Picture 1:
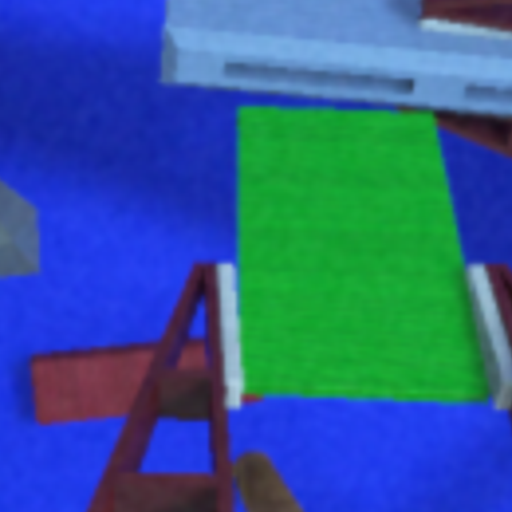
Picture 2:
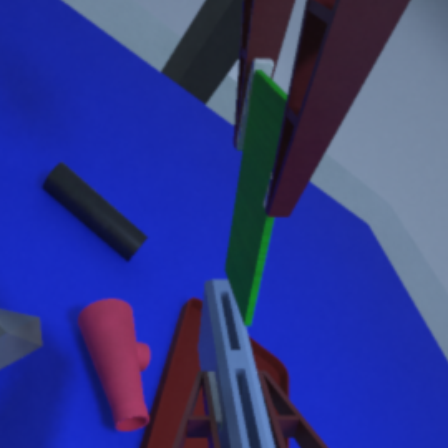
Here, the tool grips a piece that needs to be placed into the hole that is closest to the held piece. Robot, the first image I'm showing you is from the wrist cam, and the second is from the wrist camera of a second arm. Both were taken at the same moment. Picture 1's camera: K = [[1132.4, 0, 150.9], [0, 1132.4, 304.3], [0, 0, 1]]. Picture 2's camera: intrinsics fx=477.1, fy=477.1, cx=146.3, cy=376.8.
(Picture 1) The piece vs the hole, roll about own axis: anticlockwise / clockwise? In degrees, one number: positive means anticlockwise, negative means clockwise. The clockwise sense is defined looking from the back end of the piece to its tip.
4
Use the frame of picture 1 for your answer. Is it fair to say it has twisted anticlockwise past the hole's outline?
Yes
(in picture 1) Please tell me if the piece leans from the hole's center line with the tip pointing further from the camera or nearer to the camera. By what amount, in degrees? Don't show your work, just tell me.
Further, 1°
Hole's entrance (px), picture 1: [318, 78]
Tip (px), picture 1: [334, 113]
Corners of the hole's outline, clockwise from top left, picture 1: [224, 61], [416, 80], [411, 95], [222, 77]
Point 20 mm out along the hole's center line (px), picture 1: [325, 157]
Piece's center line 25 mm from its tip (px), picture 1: [345, 220]
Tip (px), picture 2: [236, 296]
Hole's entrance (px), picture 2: [229, 318]
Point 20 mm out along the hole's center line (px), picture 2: [237, 264]
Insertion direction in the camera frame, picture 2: [0.00, 0.72, 0.70]
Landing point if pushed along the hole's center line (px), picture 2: [232, 321]
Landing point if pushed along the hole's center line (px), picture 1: [330, 75]
